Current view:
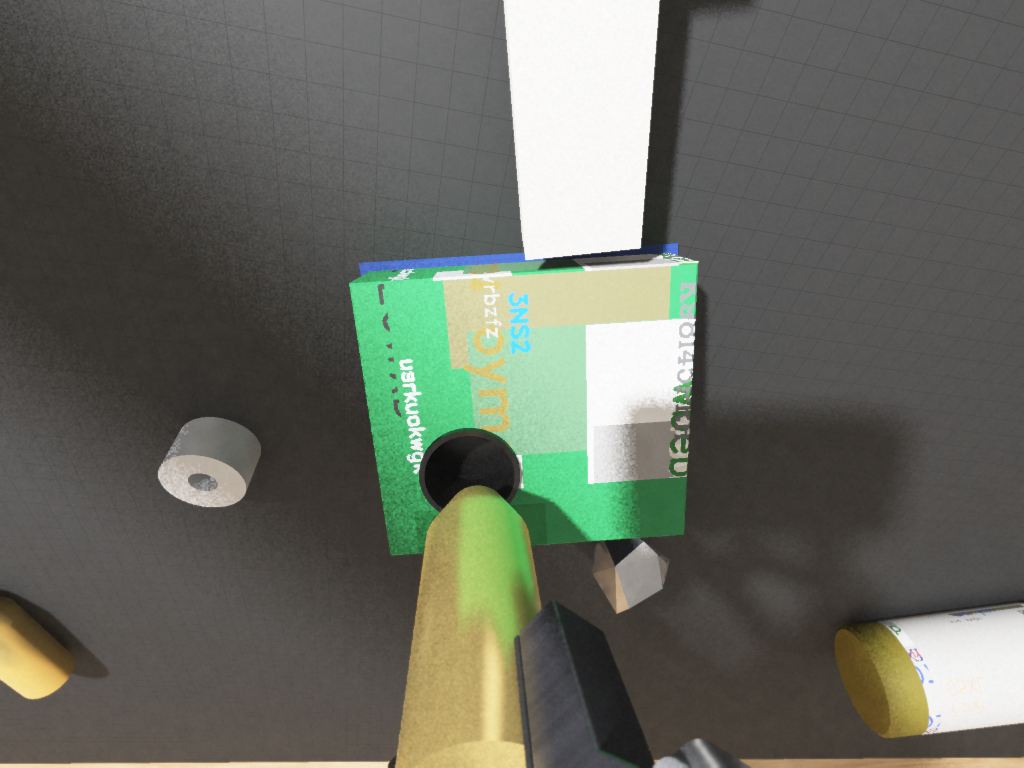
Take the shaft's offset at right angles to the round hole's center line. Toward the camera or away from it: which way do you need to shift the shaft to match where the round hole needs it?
Toward
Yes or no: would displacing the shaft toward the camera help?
Yes
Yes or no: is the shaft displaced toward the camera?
No
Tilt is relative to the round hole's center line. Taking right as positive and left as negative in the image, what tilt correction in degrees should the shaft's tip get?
2°
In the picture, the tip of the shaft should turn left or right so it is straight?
right
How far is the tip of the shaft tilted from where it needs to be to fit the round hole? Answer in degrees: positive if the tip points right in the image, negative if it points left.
-2°
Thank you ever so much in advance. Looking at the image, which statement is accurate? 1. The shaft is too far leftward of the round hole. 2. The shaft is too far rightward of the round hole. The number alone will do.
2
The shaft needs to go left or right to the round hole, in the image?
Left
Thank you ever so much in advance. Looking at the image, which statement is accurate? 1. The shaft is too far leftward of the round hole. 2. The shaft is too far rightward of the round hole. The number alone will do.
2
